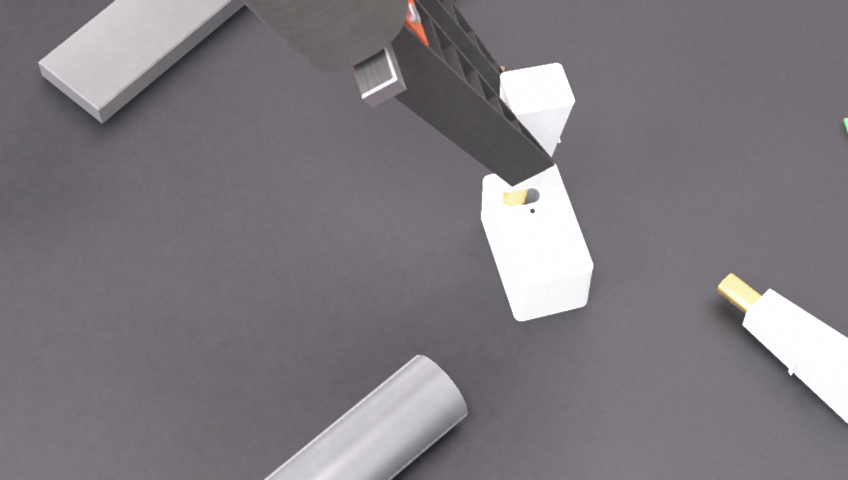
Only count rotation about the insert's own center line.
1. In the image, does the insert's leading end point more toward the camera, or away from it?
away
